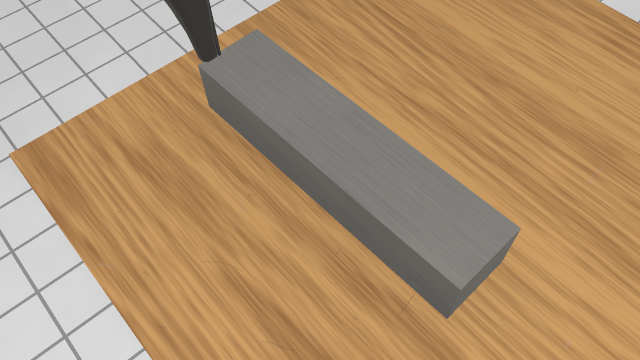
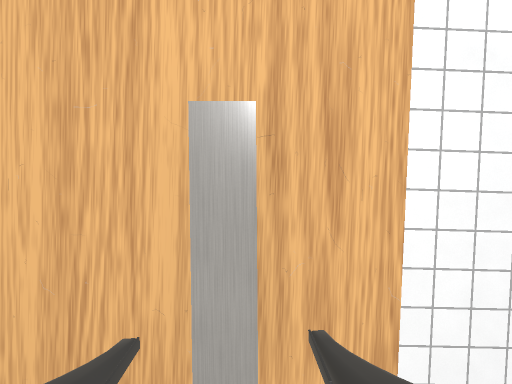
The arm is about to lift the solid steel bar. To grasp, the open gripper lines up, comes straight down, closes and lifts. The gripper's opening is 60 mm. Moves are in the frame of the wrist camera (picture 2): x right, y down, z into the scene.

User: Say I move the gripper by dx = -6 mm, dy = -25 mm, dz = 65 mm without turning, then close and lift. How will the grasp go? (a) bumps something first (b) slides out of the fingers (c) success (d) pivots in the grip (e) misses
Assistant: c
